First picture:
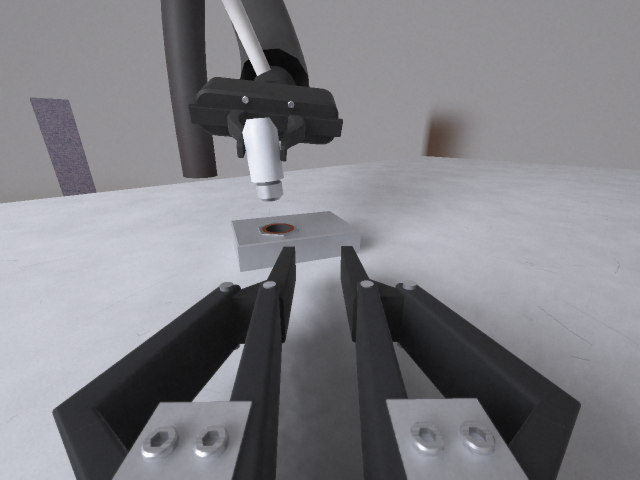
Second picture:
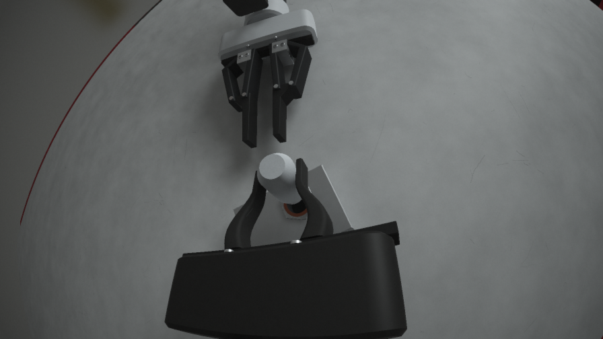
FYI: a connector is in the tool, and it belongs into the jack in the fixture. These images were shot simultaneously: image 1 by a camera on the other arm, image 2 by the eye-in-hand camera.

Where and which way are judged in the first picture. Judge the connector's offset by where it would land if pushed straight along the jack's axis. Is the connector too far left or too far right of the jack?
left

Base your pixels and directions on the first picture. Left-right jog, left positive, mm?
-4 mm

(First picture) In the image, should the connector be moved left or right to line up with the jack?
Right

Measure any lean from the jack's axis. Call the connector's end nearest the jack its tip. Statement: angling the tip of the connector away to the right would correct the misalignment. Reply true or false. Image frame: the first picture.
false
